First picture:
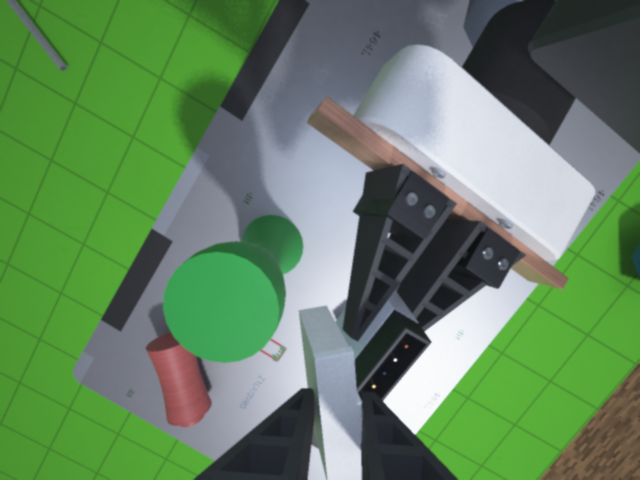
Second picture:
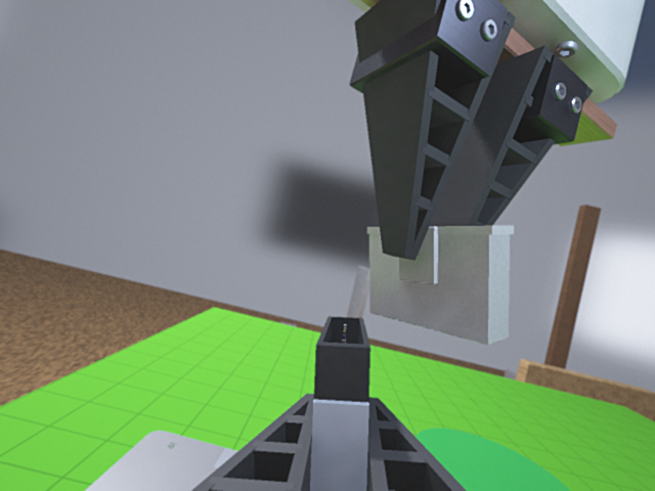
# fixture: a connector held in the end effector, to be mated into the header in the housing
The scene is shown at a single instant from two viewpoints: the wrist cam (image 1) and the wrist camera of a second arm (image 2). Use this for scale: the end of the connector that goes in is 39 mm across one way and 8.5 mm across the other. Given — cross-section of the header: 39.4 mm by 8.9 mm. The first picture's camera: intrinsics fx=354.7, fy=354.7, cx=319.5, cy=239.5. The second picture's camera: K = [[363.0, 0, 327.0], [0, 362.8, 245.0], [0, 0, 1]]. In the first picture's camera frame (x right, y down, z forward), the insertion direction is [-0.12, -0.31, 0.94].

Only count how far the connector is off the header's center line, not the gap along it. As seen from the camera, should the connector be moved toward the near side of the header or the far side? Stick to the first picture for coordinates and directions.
far

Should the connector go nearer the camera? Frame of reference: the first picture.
No

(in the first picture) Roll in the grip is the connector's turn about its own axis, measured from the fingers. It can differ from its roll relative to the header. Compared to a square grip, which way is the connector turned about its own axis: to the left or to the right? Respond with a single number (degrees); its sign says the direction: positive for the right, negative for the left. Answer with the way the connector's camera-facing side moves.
-5.8

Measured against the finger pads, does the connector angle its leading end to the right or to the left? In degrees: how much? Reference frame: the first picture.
16.4° left

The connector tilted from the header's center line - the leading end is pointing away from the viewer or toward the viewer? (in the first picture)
Away

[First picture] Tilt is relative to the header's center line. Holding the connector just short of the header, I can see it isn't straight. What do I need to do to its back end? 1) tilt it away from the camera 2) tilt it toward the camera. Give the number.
1

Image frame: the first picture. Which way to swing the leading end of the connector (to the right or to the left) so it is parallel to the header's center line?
Right

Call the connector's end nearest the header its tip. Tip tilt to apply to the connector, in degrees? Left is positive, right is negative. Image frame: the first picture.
-5.9°

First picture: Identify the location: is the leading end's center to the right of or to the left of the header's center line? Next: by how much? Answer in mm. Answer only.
17.3 mm left

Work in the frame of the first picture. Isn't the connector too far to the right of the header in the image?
No

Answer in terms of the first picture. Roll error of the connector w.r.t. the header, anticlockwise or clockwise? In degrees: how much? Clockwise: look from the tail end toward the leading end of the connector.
38.9° anticlockwise
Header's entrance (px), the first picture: (380, 383)
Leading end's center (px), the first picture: (318, 364)
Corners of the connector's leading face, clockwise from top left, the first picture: (298, 309), (326, 304), (336, 413), (311, 419)
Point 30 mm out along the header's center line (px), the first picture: (413, 466)
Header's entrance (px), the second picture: (344, 327)
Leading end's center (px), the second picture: (429, 324)
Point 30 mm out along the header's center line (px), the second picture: (348, 216)
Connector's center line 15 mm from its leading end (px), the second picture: (429, 269)
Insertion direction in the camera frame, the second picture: [-0.04, 1.00, -0.06]
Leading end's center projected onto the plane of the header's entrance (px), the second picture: (429, 329)
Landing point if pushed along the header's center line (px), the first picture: (317, 361)
